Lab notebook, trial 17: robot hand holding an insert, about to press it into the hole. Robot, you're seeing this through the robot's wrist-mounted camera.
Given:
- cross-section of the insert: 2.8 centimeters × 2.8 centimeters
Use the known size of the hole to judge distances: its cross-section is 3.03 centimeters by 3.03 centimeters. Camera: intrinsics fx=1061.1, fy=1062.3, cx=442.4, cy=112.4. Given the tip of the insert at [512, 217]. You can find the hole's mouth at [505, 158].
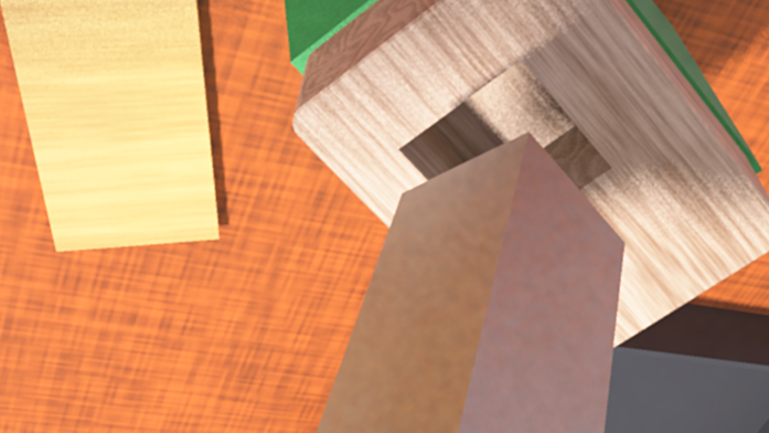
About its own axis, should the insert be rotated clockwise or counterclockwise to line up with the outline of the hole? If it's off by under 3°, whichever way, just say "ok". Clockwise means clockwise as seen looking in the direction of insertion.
ok
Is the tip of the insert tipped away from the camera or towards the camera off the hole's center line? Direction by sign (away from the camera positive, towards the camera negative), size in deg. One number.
-10
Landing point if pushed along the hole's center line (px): [501, 143]
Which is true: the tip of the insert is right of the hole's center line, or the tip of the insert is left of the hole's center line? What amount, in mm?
0.4 mm left
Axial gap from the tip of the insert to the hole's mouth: 27.4 mm
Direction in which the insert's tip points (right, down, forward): [0.21, -0.61, 0.76]
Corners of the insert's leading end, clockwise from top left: [401, 193], [529, 131], [625, 242], [497, 292]
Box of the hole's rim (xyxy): [398, 59, 612, 248]
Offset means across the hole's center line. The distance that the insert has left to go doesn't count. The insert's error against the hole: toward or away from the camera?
Toward
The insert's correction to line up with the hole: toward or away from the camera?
Away
